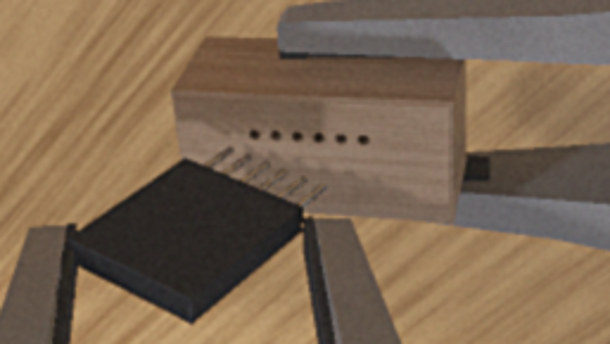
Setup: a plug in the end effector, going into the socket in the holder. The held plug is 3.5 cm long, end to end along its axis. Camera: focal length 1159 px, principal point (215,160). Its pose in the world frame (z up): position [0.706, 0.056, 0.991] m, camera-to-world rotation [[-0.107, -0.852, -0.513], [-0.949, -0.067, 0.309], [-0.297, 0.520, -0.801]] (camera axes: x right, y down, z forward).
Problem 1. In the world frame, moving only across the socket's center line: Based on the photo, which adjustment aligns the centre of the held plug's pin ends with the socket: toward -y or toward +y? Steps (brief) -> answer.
Move to the right ≈ 2.7 mm, along [-0.40, -0.92, -0.02]
Move away from the viewer ≈ -3.3 mm, along [-0.92, 0.40, 0.01]
y: 2.7 × -0.92 + -3.3 × 0.4 = -3.8 mm
Final answer: -y
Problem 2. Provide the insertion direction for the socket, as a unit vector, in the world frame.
[0.00, 0.03, -1.00]
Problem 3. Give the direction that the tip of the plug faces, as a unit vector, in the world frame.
[-0.04, -0.35, -0.94]
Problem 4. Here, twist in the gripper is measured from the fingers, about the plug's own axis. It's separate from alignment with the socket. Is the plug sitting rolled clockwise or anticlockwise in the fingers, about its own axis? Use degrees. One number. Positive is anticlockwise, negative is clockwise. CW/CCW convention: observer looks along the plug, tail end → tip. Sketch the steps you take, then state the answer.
Across its tip, its midline runs from (228,148) to (326,187)
Square in the fingers, that would run from (228,148) to (326,187)
So it's rolled about 0°
Final answer: 0
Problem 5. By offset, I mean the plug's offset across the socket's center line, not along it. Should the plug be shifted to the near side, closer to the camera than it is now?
Yes
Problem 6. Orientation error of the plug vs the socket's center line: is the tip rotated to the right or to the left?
Right
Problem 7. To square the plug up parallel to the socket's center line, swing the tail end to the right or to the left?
Right
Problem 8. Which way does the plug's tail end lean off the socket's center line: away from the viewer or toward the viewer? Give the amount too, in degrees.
Away, 7°
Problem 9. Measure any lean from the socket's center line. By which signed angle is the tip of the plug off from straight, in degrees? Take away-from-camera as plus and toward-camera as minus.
-7°
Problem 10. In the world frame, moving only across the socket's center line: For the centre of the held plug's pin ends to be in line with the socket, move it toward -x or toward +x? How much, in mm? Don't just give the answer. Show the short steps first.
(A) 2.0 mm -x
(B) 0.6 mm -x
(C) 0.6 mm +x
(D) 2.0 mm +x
Move to the right ≈ 2.7 mm, along [-0.40, -0.92, -0.02]
Move away from the viewer ≈ -3.3 mm, along [-0.92, 0.40, 0.01]
x: 2.7 × -0.4 + -3.3 × -0.92 = 2.0 mm
Final answer: D
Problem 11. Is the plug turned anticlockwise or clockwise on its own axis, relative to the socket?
Clockwise
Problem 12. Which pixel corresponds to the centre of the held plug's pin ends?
(276,167)
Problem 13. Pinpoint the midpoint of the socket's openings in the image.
(308,137)
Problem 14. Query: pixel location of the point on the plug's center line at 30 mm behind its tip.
(150,263)
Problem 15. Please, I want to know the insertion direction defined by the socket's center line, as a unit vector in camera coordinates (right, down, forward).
[0.27, -0.52, 0.81]
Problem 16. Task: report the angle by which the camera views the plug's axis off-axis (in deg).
46°
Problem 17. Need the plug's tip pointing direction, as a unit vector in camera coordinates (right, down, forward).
[0.61, -0.43, 0.66]
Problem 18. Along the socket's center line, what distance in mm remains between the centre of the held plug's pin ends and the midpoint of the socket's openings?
6.1 mm
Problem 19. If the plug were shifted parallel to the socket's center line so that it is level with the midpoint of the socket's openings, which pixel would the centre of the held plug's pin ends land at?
(285,147)
